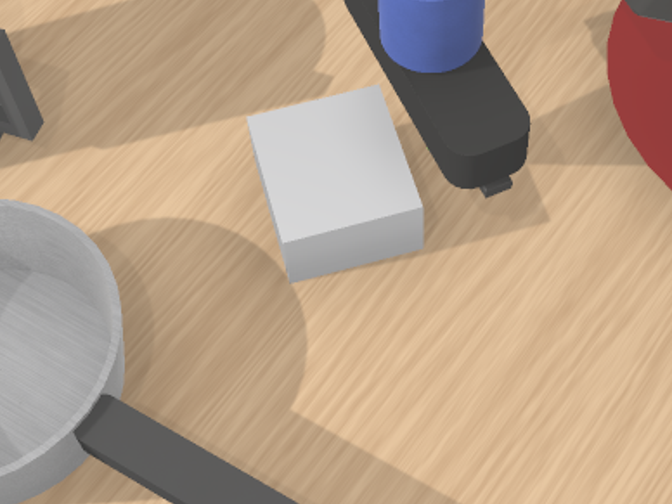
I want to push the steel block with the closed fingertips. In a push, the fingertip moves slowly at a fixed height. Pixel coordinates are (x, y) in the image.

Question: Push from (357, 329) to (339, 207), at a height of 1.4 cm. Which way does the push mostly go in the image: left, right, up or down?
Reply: up

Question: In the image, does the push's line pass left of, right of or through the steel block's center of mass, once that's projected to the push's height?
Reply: Through it

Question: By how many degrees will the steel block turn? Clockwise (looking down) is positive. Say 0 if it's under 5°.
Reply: 0
